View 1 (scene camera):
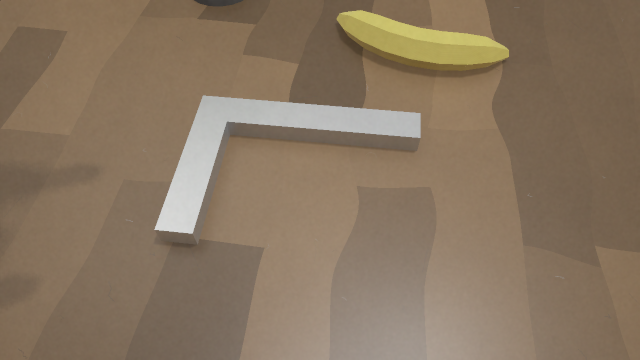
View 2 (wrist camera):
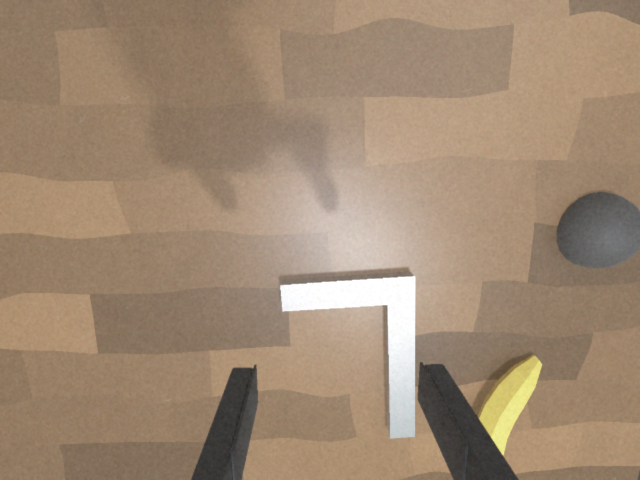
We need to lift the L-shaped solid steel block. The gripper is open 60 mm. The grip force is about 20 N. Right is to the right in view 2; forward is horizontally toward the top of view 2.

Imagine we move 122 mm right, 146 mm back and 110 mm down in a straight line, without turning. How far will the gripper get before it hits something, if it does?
All the way
